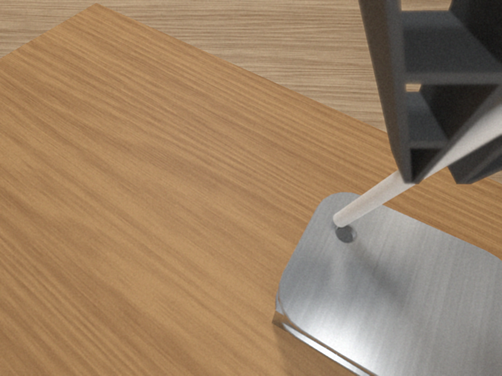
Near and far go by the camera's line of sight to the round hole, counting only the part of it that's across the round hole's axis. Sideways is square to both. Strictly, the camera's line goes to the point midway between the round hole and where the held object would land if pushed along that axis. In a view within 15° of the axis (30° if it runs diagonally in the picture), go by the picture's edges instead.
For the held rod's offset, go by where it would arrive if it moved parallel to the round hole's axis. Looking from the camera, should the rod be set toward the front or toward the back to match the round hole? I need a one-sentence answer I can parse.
It should be set toward the front.

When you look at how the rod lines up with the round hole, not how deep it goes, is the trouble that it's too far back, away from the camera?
Yes

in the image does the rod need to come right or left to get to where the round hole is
right

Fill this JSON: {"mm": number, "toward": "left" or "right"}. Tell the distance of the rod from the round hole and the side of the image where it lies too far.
{"mm": 4, "toward": "left"}

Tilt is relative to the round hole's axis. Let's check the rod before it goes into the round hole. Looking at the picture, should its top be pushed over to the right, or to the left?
Left
